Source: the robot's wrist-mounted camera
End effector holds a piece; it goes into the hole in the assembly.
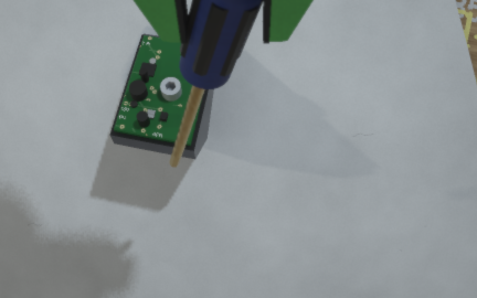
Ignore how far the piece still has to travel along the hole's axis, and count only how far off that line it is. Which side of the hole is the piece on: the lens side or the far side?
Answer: the lens side
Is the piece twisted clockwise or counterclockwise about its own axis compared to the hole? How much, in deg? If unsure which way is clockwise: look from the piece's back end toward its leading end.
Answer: Can't tell exactly from this view: somewhere between 4° clockwise and 29° counterclockwise. I'd look again from closer, or from another side.
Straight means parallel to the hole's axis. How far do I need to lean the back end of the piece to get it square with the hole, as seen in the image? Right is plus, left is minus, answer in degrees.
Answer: -13°
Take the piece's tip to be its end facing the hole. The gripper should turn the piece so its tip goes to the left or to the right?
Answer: So the tip goes to the right.
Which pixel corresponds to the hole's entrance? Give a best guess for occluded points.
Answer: (170, 85)
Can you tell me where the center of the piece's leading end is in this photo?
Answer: (174, 163)
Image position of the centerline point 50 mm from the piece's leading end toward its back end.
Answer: (194, 99)
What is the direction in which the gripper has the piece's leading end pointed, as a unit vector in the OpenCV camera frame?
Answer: [-0.24, 0.53, 0.81]
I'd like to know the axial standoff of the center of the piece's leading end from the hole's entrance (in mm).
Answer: 3.4 mm
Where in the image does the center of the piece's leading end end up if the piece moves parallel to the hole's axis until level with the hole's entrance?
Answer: (174, 166)
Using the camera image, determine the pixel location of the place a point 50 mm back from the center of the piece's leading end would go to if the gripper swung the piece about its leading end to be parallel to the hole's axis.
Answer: (157, 106)
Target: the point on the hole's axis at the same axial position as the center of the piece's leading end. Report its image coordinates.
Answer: (169, 82)
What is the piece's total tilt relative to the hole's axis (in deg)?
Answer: 13°
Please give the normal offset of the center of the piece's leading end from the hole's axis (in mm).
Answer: 36.6 mm
